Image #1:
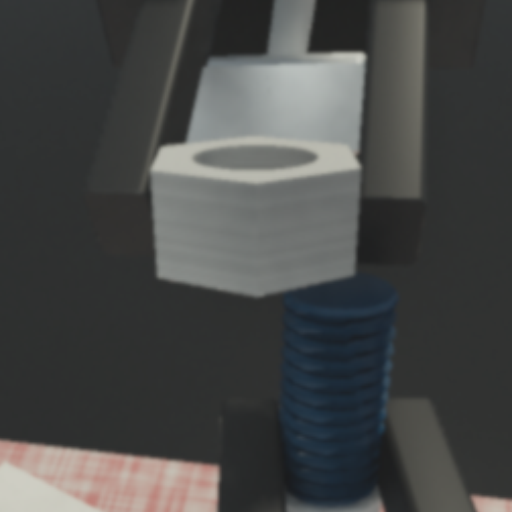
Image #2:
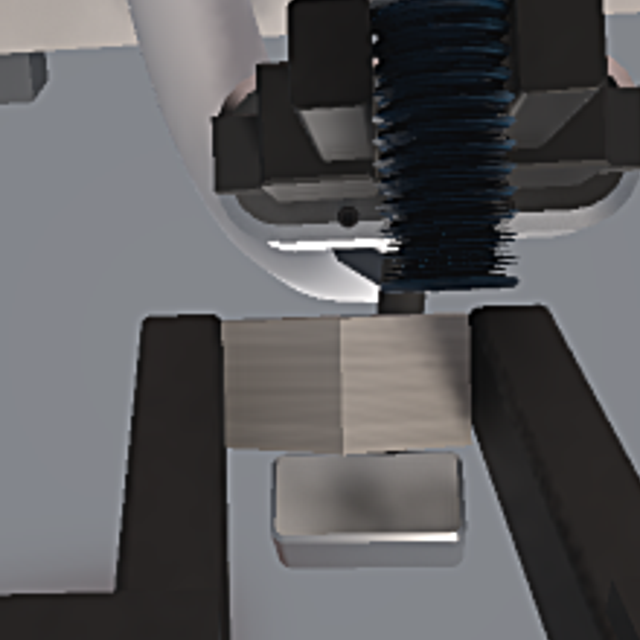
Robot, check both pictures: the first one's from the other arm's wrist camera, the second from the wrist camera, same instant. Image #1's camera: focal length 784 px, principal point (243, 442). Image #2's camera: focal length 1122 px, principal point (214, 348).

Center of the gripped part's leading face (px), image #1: (255, 259)
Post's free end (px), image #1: (340, 288)
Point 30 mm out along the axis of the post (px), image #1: (353, 96)
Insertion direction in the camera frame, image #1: [0.00, 0.85, 0.53]
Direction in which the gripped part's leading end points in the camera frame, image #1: [0.01, 0.86, 0.51]
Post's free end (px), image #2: (448, 290)
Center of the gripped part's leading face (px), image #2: (345, 317)
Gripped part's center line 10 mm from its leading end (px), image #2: (347, 389)
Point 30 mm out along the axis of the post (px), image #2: (456, 501)
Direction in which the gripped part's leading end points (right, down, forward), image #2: [-0.03, -1.00, -0.01]
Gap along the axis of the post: 3.1 mm
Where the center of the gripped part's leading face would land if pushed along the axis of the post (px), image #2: (344, 294)
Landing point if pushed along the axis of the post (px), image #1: (255, 276)

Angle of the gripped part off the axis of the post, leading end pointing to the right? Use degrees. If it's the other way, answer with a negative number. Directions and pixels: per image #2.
0.6

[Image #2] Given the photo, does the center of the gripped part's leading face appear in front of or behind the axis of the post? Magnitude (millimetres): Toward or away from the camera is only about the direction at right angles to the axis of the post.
In front, 5.8 mm

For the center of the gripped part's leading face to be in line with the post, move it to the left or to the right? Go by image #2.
Right

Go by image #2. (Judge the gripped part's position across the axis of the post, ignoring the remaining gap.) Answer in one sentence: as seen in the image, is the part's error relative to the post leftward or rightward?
Its error is leftward.

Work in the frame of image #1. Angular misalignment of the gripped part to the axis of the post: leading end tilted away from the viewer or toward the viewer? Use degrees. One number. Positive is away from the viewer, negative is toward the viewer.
-1.2
